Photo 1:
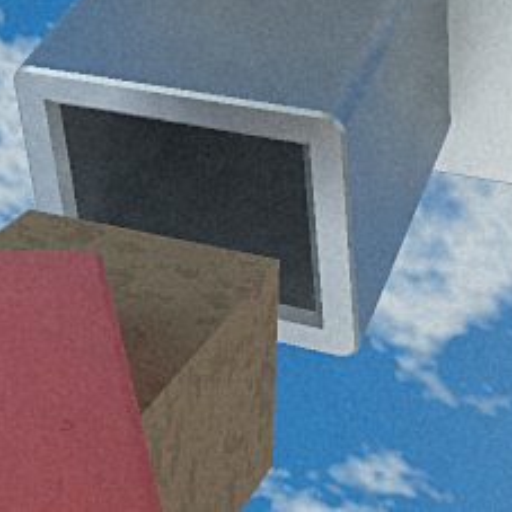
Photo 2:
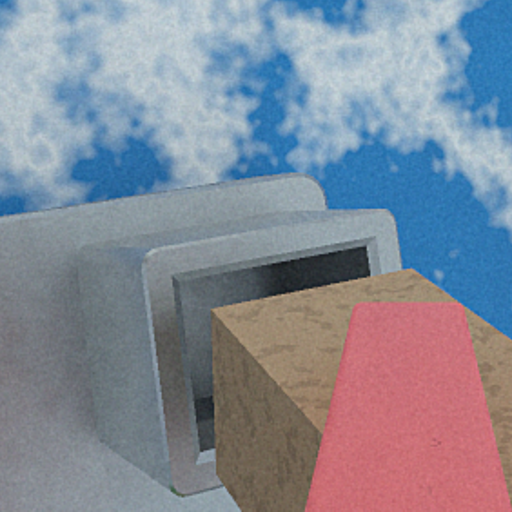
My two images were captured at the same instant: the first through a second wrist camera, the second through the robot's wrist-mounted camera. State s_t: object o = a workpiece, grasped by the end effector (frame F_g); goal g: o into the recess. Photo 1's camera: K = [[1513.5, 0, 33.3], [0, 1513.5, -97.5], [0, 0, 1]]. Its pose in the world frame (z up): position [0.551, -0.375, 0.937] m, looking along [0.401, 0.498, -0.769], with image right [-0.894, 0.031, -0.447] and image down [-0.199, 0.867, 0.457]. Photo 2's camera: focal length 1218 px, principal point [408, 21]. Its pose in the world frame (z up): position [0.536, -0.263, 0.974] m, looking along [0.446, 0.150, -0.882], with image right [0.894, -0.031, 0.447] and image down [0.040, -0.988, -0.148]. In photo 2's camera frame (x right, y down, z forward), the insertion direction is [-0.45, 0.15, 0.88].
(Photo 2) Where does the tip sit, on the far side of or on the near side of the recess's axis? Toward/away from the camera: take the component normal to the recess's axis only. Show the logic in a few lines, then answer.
Photo 2: tip at [313, 364], recess at [290, 345]
Photo 1: tip at [152, 328], recess at [182, 213]
Let g be the gap along the axis, d the offset away from photo 2's camera, and s the offset downward in photo 2
s ≈ 1.4 mm
In photo 2 it looks 2.8 mm out along the axis: 0.37 g + 0.93 d - 0.01 s = 2.8
In photo 1 it looks 9.6 mm out along the axis: 0.71 g + 0.06 d - 0.7 s = 9.6
Solving: g = 15.2 mm, d = -3.0 mm
Final answer: Near side
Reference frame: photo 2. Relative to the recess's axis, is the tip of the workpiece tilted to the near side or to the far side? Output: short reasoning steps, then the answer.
Tip at [313, 364]
10 mm back along its center line: [353, 406]
If it were straight, that would be at [351, 374]
The difference has a component of 11.6 px to the far side
At about 9.23 px/mm, that's 11.6 / 9.23 = 1.3 mm
Its rear end leans asin(1.3 / 10) = 7° that way, so its tip points to the near side
Final answer: Near side
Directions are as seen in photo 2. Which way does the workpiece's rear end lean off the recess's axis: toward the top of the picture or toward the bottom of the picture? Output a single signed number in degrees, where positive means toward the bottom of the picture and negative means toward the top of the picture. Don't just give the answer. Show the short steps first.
Tip at [313, 364]
10 mm back along its center line: [353, 406]
If it were straight, that would be at [351, 374]
The difference has a component of 29.9 px toward the bottom of the picture
At about 10.65 px/mm, that's 29.9 / 10.65 = 2.8 mm
Its rear end leans asin(2.8 / 10) = 16° that way, so its tip points toward the top of the picture
Final answer: +16
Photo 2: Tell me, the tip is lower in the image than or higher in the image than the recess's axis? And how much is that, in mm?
Lower, 1.4 mm
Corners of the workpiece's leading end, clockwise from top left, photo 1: [44, 217], [271, 264], [266, 445], [44, 387]
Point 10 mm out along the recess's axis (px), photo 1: [140, 282]
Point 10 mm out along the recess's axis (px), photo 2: [322, 352]
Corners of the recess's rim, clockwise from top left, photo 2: [181, 281], [369, 245], [392, 404], [202, 453]
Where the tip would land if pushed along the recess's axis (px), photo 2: [264, 351]
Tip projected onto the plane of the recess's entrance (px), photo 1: [215, 219]
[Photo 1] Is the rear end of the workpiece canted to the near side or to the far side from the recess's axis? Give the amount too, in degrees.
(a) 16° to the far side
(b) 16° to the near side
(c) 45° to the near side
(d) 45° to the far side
b
